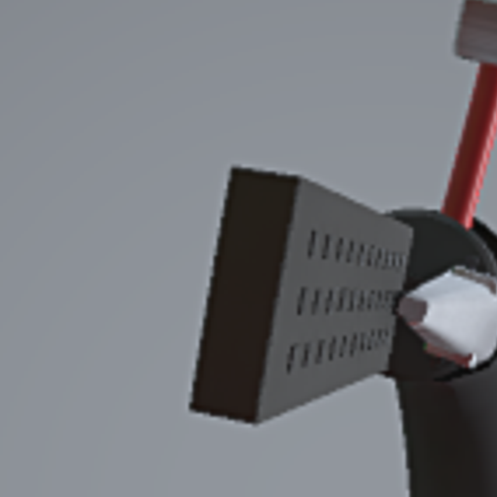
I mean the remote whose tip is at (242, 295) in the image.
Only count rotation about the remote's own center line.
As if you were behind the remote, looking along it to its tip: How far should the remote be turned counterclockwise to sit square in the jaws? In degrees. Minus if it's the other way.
9

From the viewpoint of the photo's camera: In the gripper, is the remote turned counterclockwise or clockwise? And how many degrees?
9° counterclockwise

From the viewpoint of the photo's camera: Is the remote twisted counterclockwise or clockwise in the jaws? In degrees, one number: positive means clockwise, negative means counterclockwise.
-9

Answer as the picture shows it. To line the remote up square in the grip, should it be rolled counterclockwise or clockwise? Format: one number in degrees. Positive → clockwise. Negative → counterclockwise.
9
